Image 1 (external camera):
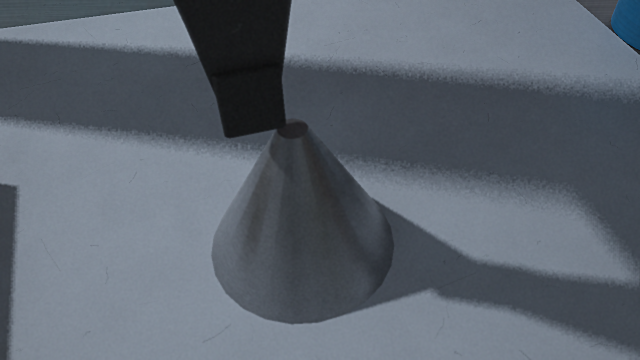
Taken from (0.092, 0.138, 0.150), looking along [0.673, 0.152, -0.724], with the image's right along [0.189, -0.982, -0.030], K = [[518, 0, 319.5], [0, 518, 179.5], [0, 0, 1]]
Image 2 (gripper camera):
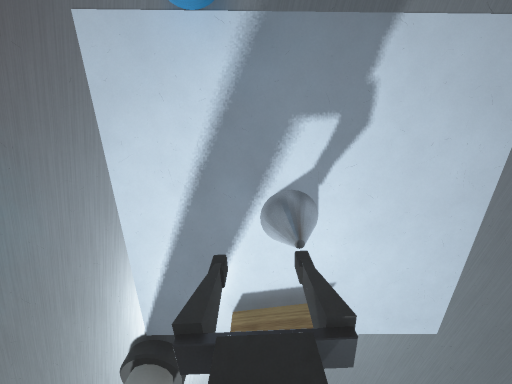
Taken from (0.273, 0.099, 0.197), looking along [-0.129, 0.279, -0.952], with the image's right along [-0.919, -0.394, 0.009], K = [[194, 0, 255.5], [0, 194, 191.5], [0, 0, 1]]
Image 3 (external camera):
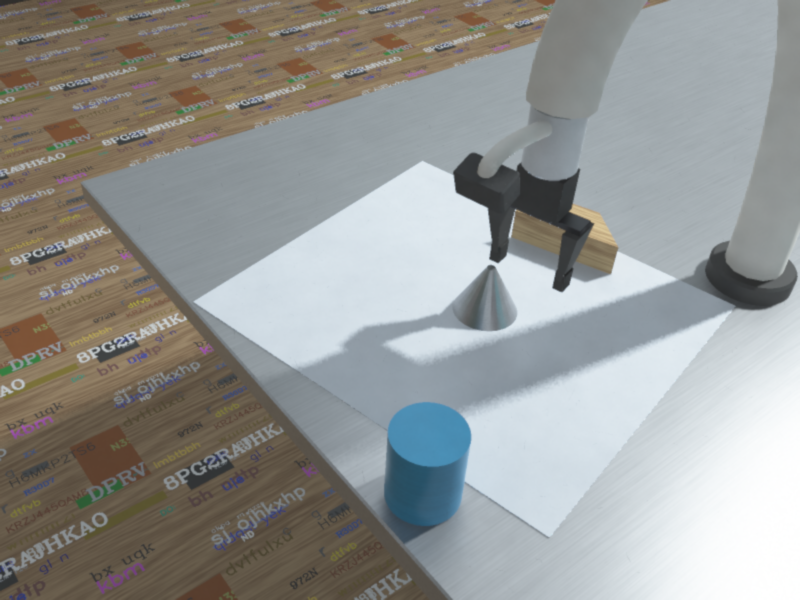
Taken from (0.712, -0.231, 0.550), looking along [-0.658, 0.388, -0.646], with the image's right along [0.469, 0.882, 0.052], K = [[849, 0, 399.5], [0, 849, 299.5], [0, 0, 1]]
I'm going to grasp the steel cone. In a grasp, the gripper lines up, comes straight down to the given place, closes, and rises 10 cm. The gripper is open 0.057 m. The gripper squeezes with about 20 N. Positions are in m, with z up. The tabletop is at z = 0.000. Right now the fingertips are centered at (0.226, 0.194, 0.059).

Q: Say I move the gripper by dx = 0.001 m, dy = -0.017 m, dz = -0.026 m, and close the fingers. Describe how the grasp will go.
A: A finger hits the steel cone on the way in.

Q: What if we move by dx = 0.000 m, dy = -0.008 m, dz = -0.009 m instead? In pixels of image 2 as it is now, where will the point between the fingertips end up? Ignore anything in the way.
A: (264, 247)

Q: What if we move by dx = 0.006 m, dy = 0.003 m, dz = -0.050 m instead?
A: (253, 231)

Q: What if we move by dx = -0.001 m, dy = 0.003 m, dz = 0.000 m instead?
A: (260, 264)

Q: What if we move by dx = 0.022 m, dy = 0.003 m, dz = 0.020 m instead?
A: (232, 271)

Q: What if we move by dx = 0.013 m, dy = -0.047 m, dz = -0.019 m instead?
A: (268, 199)

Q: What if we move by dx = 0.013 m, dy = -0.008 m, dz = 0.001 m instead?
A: (250, 248)

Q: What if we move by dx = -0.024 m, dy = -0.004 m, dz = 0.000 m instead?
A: (288, 266)

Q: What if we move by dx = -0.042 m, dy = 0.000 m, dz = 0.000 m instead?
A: (305, 276)
